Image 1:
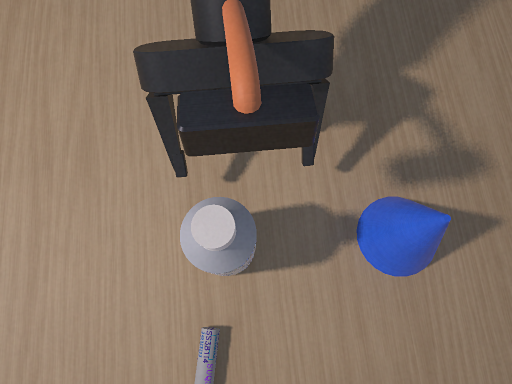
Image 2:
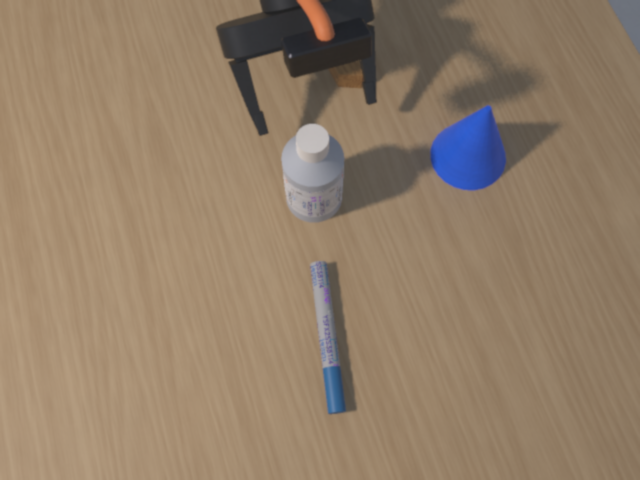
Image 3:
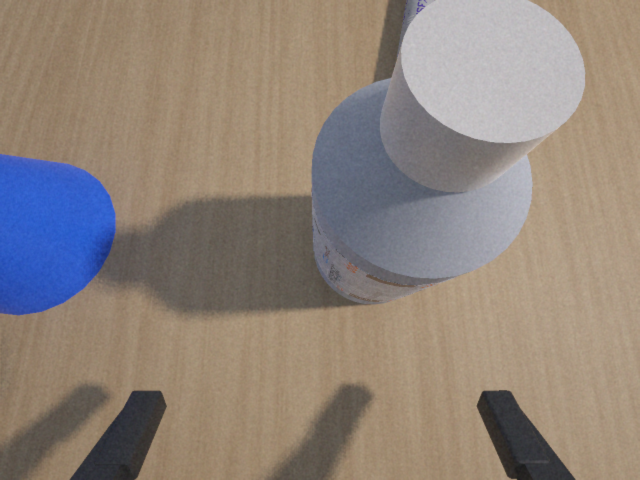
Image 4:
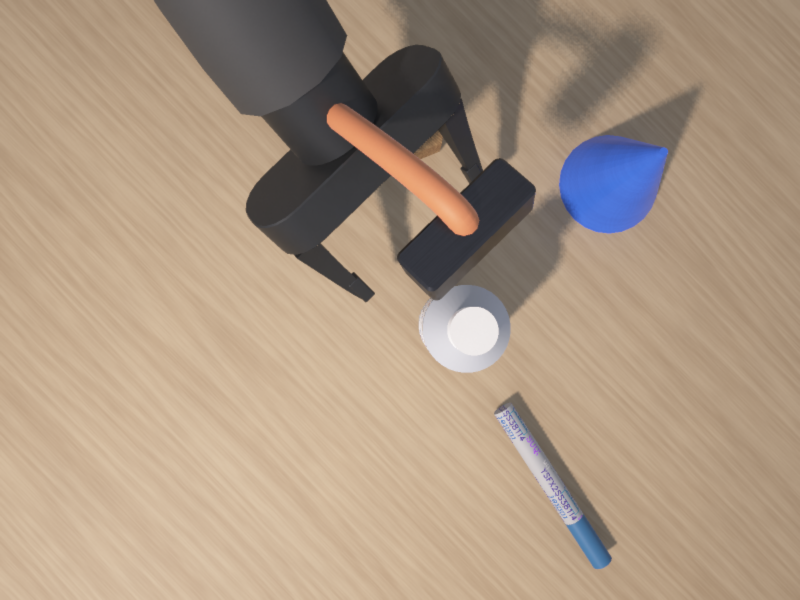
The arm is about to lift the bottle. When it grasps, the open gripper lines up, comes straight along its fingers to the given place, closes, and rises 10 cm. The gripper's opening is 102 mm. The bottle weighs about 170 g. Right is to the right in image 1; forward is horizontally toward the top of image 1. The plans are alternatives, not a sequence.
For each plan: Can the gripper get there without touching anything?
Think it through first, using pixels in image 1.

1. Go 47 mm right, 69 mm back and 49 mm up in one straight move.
Path of the gripper's tip: [245, 169] to [309, 240]
Height above the table: 42 mm to 90 mm
After 43 mm, a finger hits the bottle at [205, 205].
Answer: No

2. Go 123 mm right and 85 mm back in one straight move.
Path of the gripper's tip: [245, 169] to [392, 267]
Height above the table: 42 mm to 42 mm
After 48 mm, a finger hits the bottle at [221, 207].
Answer: No
